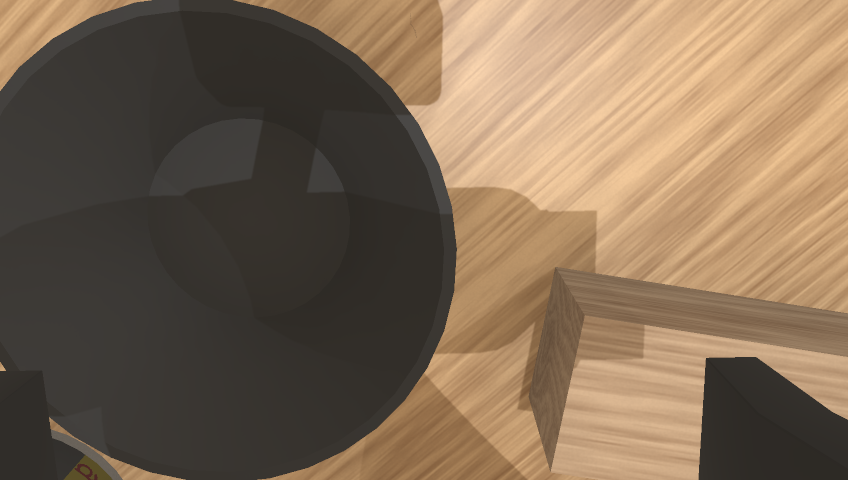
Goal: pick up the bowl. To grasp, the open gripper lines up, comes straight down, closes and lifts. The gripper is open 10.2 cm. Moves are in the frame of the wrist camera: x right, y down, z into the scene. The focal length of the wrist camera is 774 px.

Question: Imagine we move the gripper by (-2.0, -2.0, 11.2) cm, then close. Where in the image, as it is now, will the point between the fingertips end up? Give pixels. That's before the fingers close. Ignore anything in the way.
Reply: (332, 273)

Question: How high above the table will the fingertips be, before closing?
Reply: 3.4 cm

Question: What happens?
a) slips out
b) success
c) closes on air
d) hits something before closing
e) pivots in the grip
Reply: e
